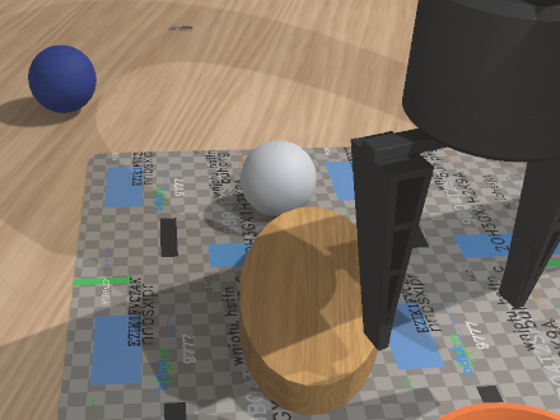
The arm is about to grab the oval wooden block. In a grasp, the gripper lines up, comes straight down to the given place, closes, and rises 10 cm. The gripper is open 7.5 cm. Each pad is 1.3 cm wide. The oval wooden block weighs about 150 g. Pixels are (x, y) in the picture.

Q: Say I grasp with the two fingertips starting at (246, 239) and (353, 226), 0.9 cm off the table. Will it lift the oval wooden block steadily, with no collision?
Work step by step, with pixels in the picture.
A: Way in: clear.
The fingers overlap it by 1.3 cm from their tips.
They meet a corner or a slope.
That's too steep for friction to hold.
Answer: No.
